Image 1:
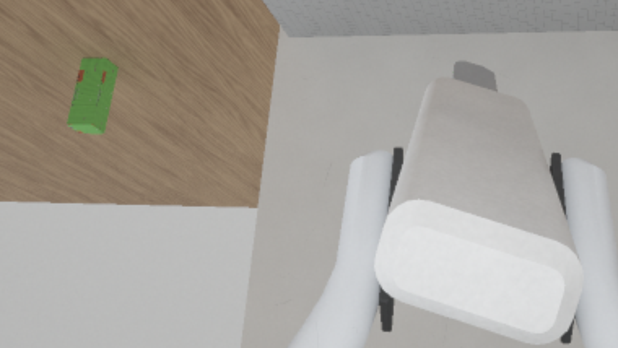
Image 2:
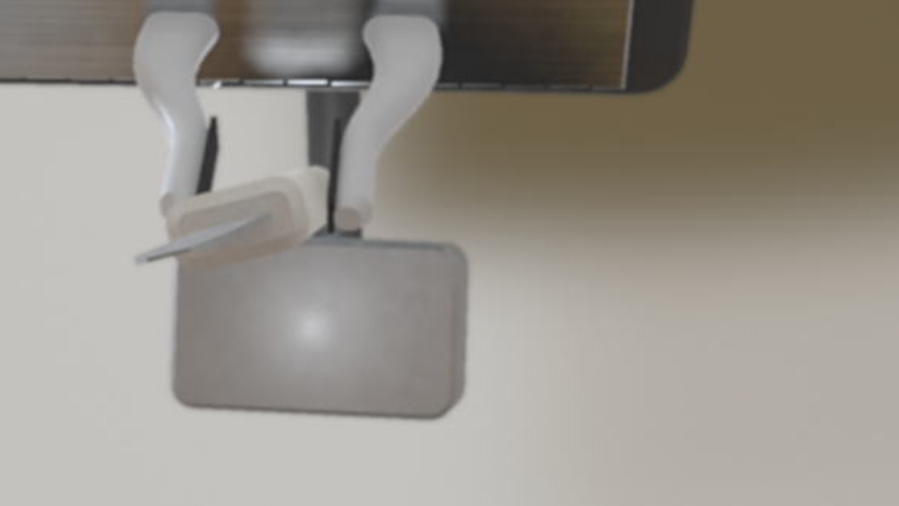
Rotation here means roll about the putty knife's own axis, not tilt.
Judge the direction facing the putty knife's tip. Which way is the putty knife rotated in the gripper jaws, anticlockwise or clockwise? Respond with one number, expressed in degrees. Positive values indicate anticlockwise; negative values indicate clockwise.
15.3
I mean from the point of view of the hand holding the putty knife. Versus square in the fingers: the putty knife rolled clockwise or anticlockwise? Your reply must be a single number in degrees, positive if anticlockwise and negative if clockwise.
-15.3
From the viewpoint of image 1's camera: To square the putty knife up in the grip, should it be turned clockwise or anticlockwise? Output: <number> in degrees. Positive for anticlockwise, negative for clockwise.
15.3
